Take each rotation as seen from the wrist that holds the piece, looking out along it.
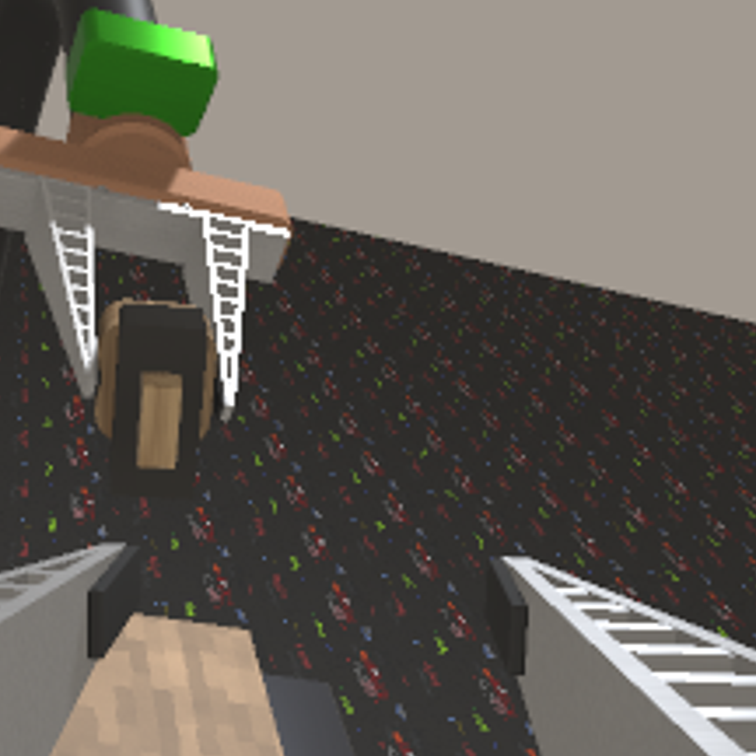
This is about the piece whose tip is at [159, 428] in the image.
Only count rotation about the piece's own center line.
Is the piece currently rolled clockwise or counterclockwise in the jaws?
clockwise
